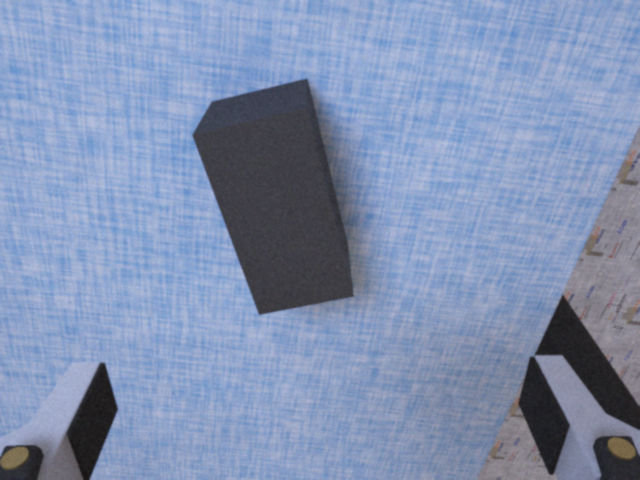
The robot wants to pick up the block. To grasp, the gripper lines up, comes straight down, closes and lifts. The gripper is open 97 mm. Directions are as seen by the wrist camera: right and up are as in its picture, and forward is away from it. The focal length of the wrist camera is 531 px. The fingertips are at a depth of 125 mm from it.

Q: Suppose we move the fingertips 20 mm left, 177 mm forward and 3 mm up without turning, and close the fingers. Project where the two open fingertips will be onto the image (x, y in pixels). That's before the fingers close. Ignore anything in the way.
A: [198, 295] and [369, 293]

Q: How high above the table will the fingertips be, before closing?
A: 34 mm

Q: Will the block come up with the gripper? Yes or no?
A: No

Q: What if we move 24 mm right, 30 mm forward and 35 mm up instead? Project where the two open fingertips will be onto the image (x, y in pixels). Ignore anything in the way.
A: [236, 238] and [567, 233]

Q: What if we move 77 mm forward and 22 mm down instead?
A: [191, 388] and [445, 384]

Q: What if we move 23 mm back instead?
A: [65, 419] and [569, 411]

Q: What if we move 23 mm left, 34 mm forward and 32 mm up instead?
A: [78, 248] and [402, 244]

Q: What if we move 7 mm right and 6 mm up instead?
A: [143, 361] and [555, 355]

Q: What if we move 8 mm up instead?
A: [111, 352] and [524, 346]
